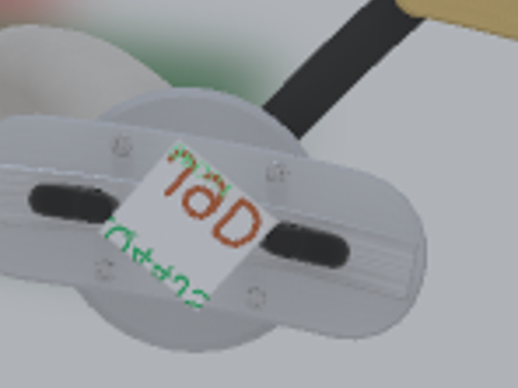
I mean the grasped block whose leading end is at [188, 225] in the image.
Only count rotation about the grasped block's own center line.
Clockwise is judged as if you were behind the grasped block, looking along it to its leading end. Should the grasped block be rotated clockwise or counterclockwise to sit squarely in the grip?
Clockwise

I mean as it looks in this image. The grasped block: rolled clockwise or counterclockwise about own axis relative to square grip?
Clockwise
